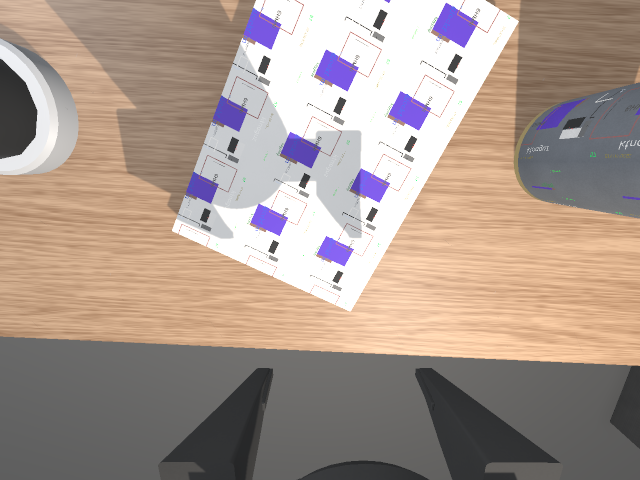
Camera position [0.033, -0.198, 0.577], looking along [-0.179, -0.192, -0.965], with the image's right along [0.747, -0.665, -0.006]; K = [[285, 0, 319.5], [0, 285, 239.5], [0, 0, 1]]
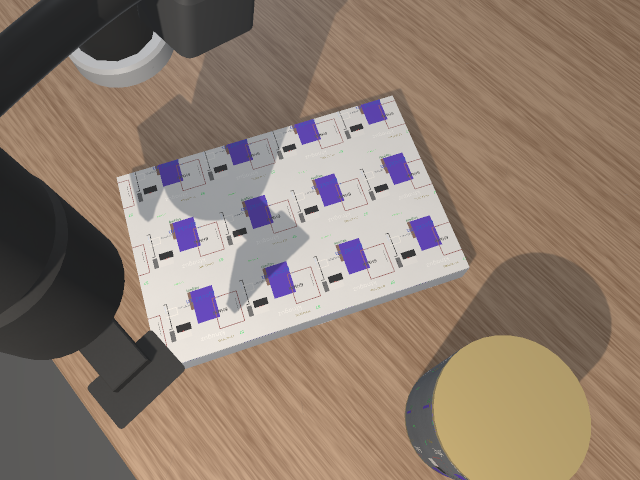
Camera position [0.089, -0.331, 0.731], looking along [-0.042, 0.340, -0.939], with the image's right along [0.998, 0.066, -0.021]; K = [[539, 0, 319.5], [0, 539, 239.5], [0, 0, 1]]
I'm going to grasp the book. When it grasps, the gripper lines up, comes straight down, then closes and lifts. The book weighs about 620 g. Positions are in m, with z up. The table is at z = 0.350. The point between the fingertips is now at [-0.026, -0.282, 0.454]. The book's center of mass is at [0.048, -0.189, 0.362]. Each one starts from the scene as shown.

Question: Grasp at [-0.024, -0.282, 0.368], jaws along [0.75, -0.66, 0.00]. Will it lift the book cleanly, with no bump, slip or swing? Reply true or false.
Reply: false

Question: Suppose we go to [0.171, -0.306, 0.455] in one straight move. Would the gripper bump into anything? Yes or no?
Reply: Yes

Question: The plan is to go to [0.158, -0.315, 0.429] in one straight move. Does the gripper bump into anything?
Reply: Yes
